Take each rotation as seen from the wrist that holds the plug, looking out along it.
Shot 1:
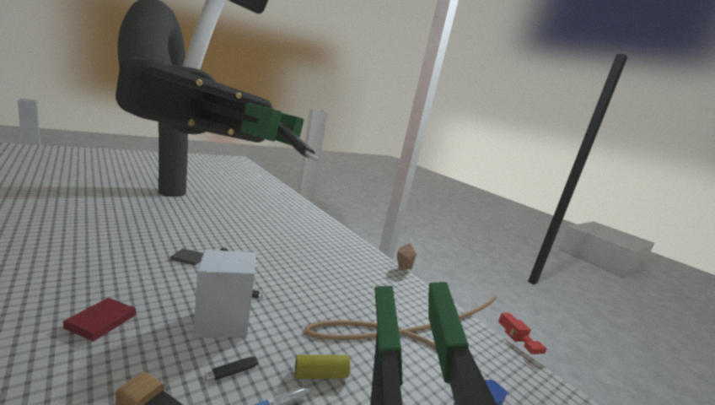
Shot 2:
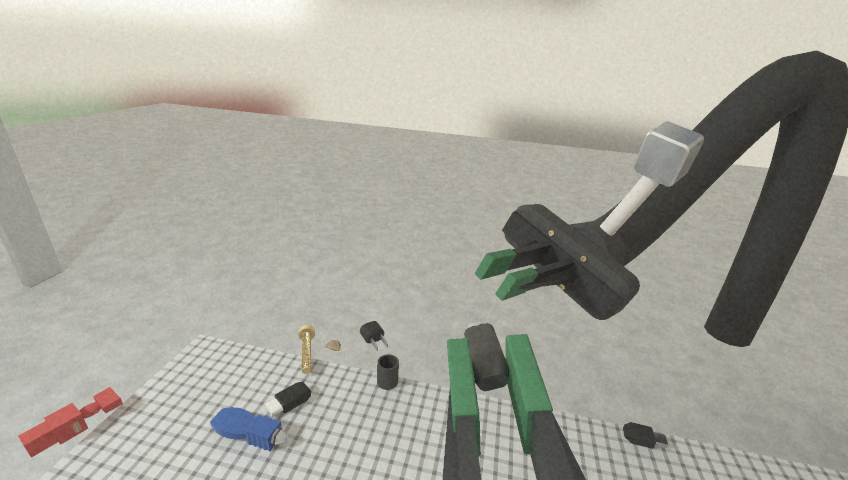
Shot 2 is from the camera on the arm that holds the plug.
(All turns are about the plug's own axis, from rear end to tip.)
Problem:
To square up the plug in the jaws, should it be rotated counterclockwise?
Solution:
no

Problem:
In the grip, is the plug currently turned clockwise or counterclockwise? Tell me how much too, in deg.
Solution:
counterclockwise, 11°
